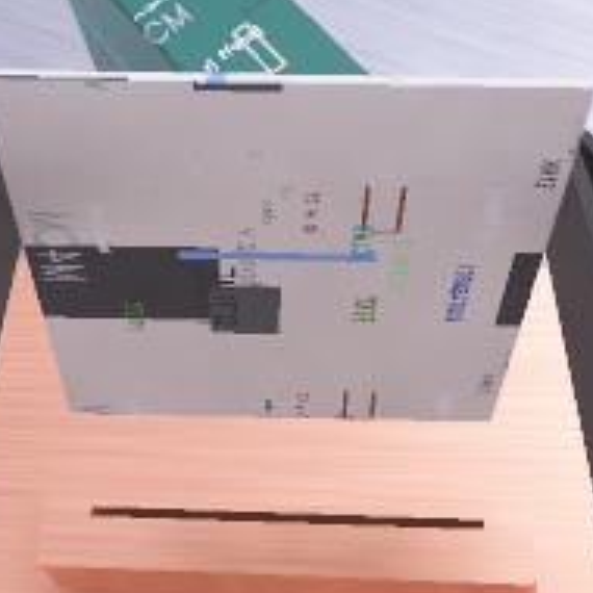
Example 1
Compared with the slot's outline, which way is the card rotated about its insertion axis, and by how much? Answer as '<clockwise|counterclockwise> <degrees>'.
counterclockwise 3
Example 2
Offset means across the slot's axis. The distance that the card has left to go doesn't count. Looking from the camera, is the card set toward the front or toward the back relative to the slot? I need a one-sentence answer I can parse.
It is set toward the back.
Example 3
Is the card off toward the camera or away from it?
away
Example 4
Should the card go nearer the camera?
Yes
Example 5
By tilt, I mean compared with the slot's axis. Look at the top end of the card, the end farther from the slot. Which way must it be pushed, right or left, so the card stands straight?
Left
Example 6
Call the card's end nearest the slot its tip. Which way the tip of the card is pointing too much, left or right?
It points too much to the left.
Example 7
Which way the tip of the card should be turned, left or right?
It should be turned to the right.
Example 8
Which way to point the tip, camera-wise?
Toward the camera.
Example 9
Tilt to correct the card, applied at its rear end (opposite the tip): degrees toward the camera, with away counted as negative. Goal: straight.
-3°
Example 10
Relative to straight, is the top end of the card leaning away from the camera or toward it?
It leans 3 degrees toward the camera.
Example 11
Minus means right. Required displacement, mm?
4.3 mm
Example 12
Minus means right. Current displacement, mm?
-4.3 mm
